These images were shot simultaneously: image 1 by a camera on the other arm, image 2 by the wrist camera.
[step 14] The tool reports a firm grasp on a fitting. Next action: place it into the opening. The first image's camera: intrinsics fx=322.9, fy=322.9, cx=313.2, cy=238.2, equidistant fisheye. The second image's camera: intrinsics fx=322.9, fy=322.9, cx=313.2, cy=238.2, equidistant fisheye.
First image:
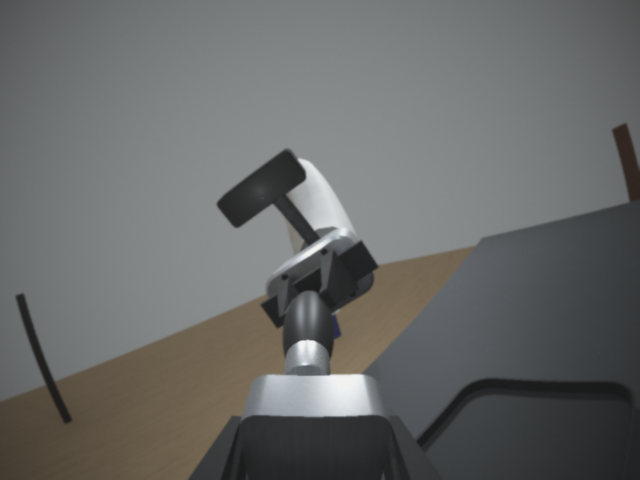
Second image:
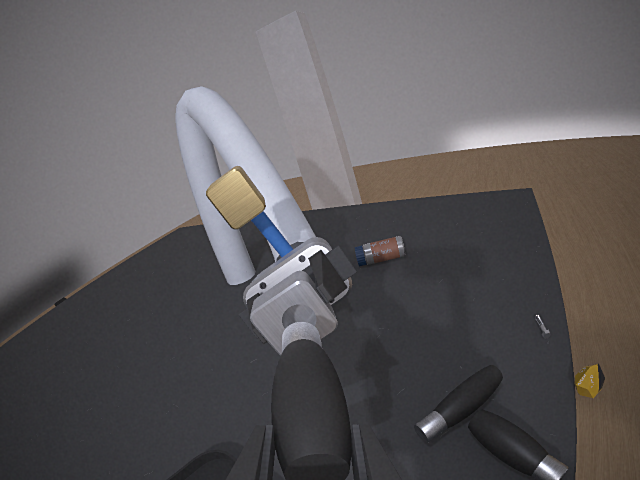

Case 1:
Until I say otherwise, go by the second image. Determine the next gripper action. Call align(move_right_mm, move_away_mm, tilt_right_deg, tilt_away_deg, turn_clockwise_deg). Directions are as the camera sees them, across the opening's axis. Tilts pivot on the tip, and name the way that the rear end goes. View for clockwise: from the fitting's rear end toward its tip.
align(0.1, 0.1, 0, 0, 0)
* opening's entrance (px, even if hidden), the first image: (305, 419)
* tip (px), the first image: (306, 383)
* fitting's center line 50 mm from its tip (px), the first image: (308, 326)
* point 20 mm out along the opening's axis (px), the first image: (306, 384)
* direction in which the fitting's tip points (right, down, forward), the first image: [0.00, 0.18, -0.98]
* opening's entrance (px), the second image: (299, 320)
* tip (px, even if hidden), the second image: (300, 337)
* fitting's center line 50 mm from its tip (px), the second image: (308, 405)
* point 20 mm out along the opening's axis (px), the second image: (301, 338)
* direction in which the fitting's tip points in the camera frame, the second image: [-0.09, -0.19, 0.98]
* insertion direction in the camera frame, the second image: [-0.09, -0.19, 0.98]
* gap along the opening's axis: 19.9 mm
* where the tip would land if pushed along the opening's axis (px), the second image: (298, 320)
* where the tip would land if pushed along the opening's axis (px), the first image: (305, 419)
